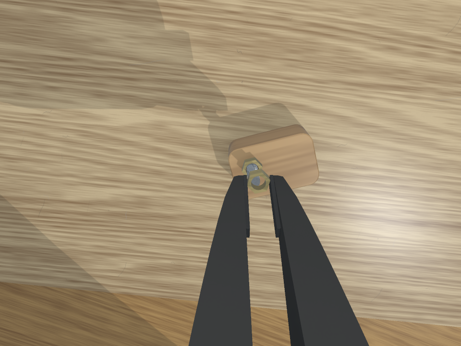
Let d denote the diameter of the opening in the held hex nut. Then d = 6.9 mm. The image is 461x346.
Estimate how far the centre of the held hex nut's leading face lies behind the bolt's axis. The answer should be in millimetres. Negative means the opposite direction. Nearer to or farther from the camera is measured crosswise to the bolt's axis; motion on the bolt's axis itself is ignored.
-2

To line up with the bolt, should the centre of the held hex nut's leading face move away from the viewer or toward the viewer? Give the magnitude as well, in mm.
2 mm away

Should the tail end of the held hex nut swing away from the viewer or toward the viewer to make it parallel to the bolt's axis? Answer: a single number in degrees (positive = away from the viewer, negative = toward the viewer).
-1
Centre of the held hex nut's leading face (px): (257, 179)
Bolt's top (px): (254, 182)
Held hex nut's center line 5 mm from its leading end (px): (258, 183)
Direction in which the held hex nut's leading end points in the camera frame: [0.01, -0.36, 0.93]
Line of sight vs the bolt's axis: 21°
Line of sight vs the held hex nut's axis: 22°
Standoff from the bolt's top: 1 mm
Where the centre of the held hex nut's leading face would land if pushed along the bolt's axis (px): (257, 178)
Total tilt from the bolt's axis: 1°
